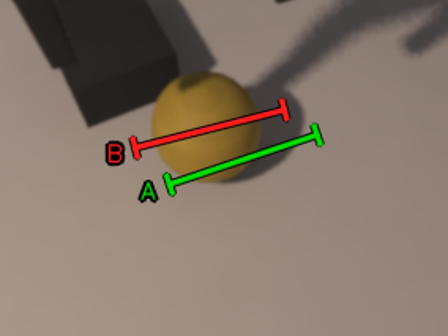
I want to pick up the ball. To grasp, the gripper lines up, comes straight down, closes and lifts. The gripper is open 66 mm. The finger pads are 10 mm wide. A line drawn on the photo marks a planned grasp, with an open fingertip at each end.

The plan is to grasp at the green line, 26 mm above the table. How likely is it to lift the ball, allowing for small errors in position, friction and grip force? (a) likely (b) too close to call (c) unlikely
c
